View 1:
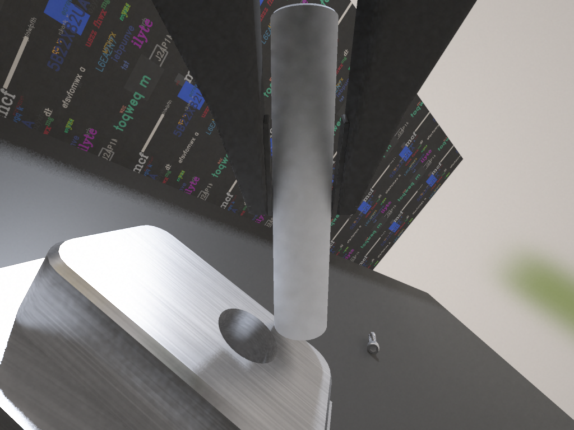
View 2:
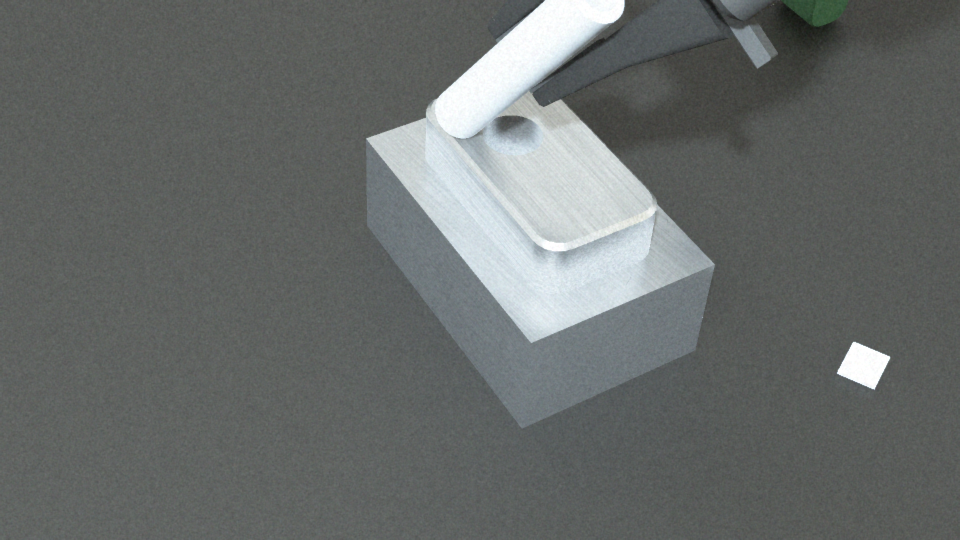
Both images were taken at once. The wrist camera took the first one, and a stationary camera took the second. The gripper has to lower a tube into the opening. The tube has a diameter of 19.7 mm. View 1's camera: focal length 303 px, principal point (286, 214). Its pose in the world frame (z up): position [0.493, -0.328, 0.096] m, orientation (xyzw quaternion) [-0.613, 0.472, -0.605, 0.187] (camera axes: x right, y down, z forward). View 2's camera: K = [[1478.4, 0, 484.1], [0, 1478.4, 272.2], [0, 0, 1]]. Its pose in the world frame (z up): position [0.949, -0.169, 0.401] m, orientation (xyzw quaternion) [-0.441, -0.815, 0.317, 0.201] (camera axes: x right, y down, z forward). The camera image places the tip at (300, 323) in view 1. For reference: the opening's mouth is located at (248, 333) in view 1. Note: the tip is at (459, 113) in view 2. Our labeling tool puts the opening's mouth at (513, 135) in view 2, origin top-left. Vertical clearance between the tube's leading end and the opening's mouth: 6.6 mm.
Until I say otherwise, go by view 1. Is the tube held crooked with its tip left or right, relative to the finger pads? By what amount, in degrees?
0°

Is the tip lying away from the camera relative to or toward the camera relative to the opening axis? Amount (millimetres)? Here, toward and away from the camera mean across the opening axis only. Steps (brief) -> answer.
View 1: tip at (300, 323), opening at (248, 333)
View 2: tip at (459, 113), opening at (513, 135)
Let g be the gap along the axis, d the offset away from view 1's camera, and s the offset to the right in view 1
s ≈ 12.0 mm
In view 1 it looks 14.4 mm out along the axis: 0.84 g + 0.54 d - 0.04 s = 14.4
In view 2 it looks -20.8 mm across the axis (right is positive): -0.87 d - 0.5 s = -20.8
Solving: g = 6.8 mm, d = 17.0 mm
=> away, 17.0 mm

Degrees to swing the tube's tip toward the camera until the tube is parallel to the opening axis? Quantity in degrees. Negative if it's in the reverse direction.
14

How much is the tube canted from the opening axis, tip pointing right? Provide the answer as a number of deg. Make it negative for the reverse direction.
32
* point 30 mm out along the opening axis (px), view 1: (300, 264)
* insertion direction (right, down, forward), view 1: [-0.56, 0.80, 0.20]
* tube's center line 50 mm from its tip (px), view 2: (521, 60)
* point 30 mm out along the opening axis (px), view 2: (518, 72)
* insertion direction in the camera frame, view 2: [-0.05, 0.69, 0.72]
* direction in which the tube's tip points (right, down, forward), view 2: [-0.45, 0.28, 0.85]
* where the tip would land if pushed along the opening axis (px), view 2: (458, 127)
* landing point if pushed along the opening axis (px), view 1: (290, 336)
